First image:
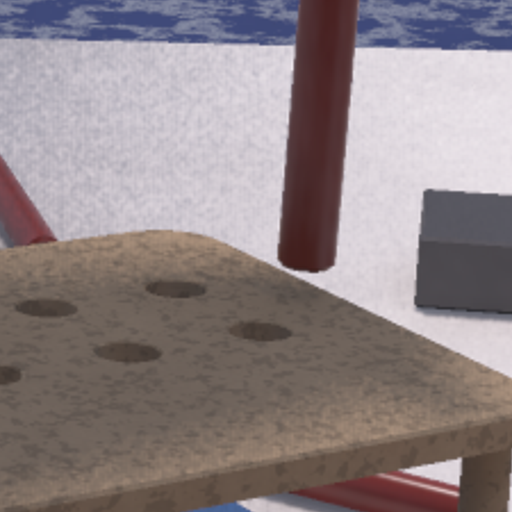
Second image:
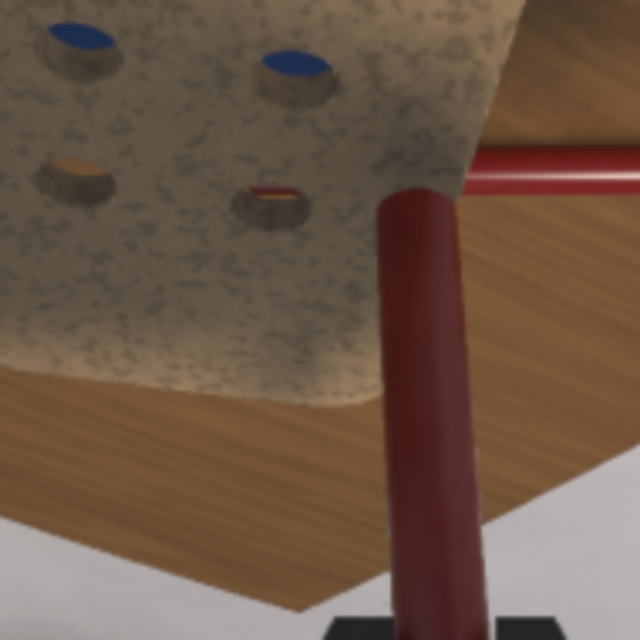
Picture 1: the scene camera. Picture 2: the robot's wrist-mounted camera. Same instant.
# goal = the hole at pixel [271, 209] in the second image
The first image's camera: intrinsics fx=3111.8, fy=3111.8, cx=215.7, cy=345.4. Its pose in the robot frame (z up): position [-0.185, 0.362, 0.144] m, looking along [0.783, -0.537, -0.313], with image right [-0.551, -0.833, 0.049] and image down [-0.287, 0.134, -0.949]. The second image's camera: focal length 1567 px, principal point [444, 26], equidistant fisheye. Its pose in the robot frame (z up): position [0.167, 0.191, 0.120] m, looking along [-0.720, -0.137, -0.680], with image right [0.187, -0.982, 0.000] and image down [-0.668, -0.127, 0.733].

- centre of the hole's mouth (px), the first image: [260, 330]
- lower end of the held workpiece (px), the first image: [305, 266]
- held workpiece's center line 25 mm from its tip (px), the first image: [326, 34]
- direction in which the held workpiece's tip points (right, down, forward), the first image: [-0.08, 0.96, 0.26]
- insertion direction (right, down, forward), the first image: [-0.05, 0.95, 0.31]
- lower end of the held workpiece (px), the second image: [415, 207]
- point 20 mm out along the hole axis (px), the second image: [253, 426]
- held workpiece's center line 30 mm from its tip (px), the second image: [437, 565]
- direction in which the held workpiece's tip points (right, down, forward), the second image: [-0.06, -0.72, 0.69]
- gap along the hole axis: 3.5 mm
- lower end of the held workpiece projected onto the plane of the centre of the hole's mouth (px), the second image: [416, 171]
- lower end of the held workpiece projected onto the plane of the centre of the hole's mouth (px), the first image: [303, 298]
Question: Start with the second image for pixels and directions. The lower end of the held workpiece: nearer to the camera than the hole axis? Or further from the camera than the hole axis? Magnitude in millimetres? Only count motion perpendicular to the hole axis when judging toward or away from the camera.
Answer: nearer, 6.1 mm
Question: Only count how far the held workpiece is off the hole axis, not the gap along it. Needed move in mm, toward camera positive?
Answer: -6.1 mm
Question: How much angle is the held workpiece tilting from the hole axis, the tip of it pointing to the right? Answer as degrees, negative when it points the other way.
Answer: -3
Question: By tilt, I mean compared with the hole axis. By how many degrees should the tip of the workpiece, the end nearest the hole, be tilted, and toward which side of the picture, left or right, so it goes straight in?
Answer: 3° to the right
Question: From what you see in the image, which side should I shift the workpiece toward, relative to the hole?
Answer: The left
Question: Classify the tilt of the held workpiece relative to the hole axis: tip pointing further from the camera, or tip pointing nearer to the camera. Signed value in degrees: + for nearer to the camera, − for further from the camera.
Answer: -1
